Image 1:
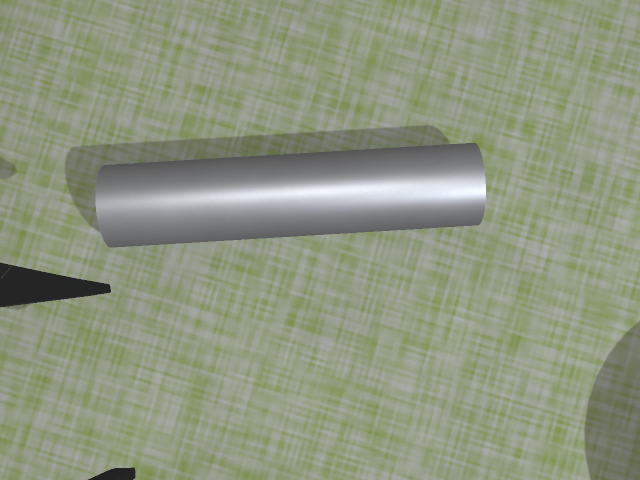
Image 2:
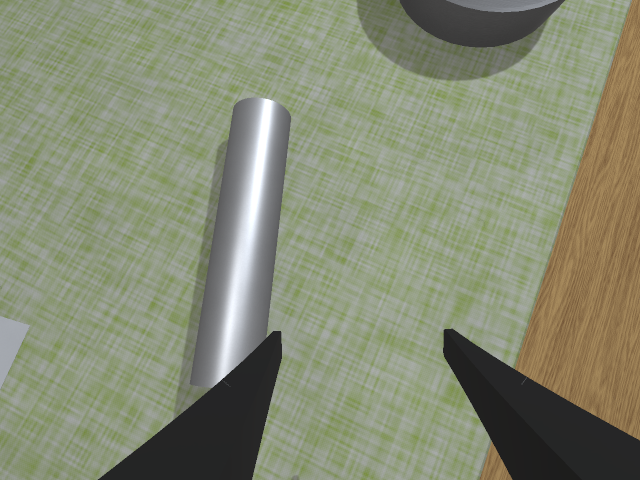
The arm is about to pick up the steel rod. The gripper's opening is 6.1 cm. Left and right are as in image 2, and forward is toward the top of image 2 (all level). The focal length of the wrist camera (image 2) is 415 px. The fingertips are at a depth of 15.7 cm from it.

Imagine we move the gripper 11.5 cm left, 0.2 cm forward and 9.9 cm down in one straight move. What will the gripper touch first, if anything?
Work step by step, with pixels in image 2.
Path of the gripper's tip: [362, 342] to [165, 346]
Height above the table: 11.1 cm to 1.2 cm
After 11.6 cm, a finger hits the steel rod at [251, 352].
Answer: The steel rod
